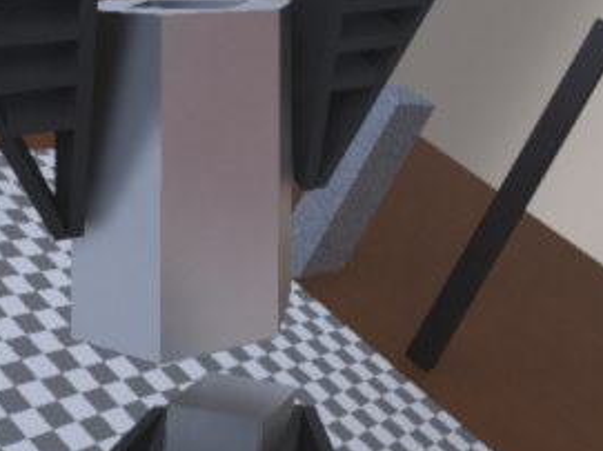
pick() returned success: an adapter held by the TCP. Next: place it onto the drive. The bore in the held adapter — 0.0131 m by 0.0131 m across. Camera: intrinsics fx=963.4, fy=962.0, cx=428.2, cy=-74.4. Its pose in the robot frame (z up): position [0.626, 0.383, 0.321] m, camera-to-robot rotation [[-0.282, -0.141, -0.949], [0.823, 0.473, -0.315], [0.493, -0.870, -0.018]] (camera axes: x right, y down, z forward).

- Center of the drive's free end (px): (234, 394)
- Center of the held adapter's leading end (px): (187, 315)
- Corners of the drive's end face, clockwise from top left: (165, 403), (209, 370), (298, 386), (263, 421)
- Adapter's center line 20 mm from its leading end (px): (188, 159)
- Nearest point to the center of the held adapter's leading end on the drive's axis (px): (242, 320)
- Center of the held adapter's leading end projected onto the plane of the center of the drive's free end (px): (179, 390)
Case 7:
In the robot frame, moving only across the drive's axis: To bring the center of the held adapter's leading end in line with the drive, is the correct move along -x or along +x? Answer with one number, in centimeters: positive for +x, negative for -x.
-0.2
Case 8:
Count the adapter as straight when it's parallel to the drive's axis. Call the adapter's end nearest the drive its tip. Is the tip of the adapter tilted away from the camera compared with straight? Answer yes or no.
yes
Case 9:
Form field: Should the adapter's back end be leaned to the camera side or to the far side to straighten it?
The back end should be leaned 6° to the far side.
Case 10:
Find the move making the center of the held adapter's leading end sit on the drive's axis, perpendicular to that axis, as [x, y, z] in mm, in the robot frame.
[-2.4, 6.0, 2.8]
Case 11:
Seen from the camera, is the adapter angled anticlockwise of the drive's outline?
Yes
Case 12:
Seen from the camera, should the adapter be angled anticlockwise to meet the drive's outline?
No
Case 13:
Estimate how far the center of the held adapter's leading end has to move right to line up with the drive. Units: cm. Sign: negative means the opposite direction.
0.7
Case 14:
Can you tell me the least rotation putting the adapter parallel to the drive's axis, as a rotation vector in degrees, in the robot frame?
[-3, -7, -3]
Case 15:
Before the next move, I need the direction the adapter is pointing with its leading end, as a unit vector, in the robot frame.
[-0.14, 0.47, -0.87]
